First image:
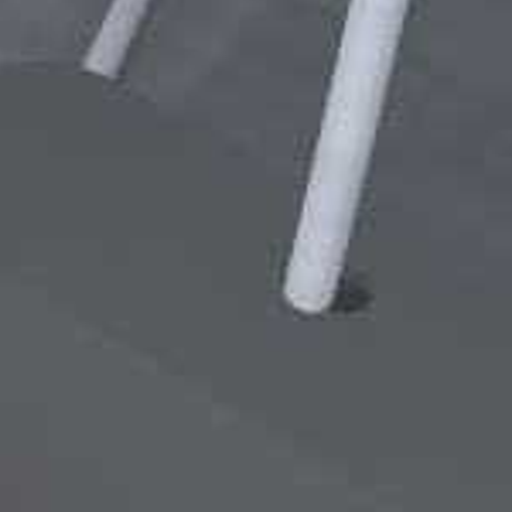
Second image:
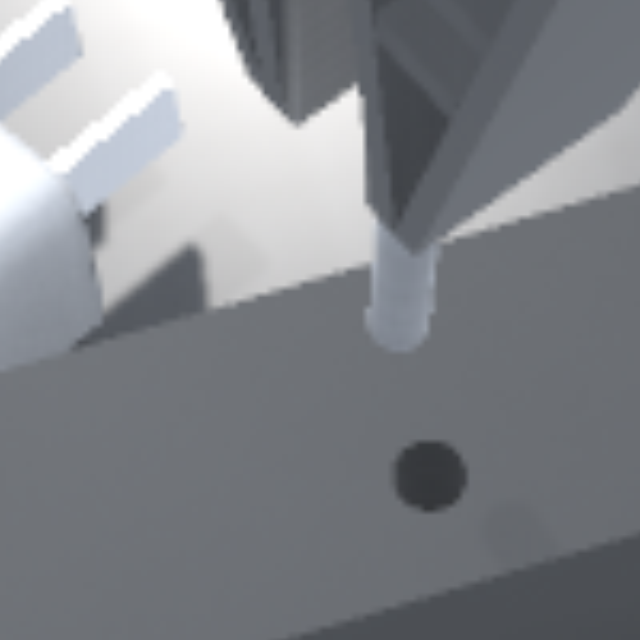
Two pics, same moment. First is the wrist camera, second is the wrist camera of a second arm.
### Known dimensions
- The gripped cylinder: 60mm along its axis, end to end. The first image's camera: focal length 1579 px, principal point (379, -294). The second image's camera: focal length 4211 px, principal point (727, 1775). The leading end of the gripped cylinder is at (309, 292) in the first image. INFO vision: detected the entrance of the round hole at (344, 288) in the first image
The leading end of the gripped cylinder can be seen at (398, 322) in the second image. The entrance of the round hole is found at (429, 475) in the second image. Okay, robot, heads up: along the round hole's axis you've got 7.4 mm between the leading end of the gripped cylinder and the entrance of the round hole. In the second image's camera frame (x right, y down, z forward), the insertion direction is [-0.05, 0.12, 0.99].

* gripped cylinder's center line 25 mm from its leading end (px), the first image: (367, 52)
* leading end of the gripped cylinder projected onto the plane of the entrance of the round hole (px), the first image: (295, 348)
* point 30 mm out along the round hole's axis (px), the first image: (408, 43)

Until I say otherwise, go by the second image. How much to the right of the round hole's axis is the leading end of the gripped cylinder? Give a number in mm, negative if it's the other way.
-2

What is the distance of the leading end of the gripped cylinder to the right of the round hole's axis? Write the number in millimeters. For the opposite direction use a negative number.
-2
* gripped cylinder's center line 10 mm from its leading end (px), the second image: (404, 266)

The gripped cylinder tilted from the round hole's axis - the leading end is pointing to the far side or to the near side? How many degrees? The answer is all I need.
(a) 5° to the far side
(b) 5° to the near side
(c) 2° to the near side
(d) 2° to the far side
a

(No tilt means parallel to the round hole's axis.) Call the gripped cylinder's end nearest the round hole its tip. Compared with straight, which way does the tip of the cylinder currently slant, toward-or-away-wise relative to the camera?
Away from the camera
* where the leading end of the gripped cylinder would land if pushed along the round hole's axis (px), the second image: (401, 370)
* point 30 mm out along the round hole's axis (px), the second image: (419, 275)

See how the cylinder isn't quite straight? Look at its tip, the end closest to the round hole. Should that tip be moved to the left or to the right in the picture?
Right
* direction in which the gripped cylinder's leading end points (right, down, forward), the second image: [-0.11, 0.03, 0.99]

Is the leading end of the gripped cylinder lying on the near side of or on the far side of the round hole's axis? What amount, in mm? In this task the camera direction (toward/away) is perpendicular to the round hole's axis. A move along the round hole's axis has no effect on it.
far side, 8 mm
